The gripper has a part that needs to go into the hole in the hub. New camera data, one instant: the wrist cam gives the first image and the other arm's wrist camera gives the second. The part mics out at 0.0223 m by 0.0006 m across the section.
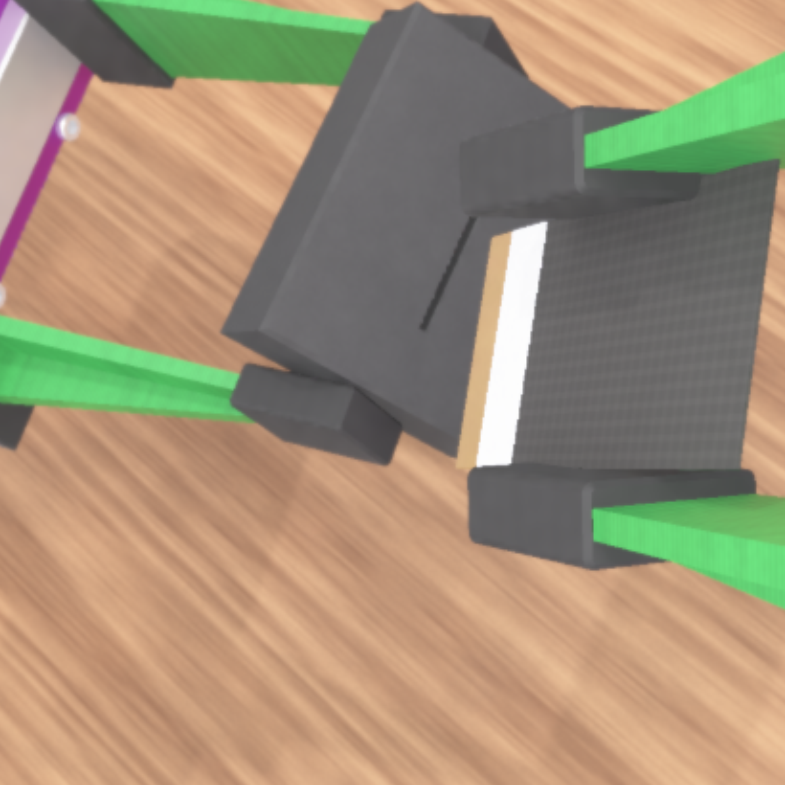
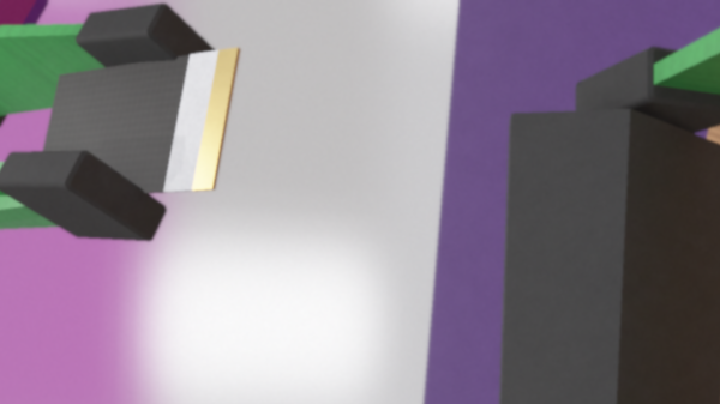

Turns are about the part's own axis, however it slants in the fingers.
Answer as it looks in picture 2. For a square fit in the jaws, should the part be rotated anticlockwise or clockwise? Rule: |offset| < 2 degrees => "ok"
Clockwise
